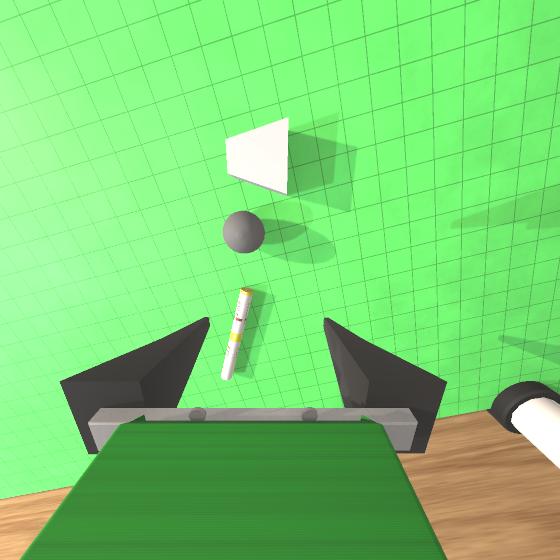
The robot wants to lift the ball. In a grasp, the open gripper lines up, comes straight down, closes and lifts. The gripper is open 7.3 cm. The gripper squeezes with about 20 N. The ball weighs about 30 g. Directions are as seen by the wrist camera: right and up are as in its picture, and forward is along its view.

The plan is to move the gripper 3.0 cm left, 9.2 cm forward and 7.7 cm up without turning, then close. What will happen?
It's held firmly, and lifts cleanly.

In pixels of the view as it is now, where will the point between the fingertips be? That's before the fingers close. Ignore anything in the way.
(244, 233)
